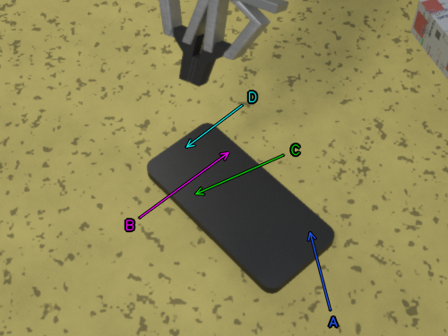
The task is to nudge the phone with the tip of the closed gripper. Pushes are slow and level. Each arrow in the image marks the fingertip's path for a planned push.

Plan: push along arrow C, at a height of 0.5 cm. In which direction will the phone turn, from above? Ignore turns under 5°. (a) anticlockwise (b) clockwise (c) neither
a

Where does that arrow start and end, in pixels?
From (283, 155) to (195, 193)
